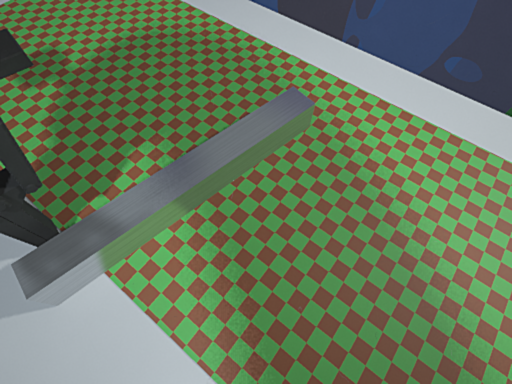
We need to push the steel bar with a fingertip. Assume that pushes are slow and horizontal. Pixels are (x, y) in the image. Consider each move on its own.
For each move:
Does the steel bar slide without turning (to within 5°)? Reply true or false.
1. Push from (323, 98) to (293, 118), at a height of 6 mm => true
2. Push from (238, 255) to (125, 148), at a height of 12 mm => false
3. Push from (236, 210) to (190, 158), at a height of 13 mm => false
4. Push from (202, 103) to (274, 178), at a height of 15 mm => false
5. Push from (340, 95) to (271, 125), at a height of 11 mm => true
